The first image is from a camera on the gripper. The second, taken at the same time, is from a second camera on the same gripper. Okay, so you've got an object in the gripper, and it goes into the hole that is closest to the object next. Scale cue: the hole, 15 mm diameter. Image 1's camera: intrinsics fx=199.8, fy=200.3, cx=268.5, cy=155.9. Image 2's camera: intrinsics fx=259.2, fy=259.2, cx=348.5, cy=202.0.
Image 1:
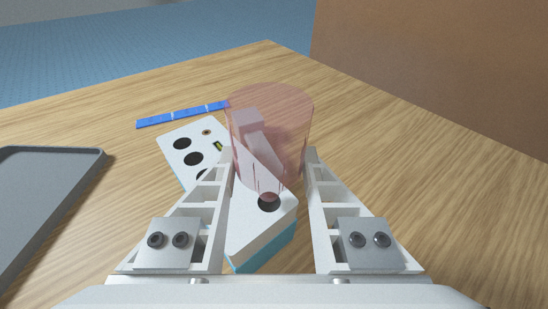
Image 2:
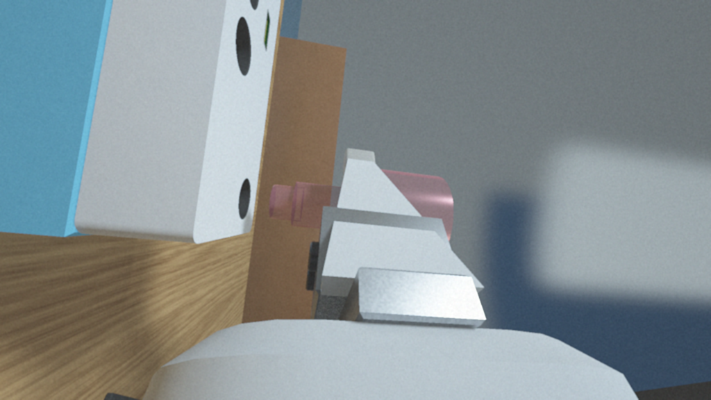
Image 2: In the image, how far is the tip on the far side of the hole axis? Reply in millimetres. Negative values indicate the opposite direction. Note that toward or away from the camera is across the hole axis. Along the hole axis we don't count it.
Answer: 0.1
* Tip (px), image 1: (269, 193)
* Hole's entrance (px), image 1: (269, 201)
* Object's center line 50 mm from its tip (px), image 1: (269, 132)
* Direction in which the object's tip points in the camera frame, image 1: [0.00, 0.68, 0.74]
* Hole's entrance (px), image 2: (245, 198)
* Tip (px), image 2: (272, 201)
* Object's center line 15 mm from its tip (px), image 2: (311, 205)
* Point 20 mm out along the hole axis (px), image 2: (298, 204)
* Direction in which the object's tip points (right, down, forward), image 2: [-0.99, -0.11, -0.12]
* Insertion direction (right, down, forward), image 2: [-0.99, -0.11, -0.12]
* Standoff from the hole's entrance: 10.2 mm
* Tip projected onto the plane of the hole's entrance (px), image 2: (245, 198)
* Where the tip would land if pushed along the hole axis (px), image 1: (269, 201)
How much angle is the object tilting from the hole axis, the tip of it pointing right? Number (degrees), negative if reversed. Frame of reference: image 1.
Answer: 0
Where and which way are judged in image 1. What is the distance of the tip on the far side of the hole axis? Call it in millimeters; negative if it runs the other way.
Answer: 0.1
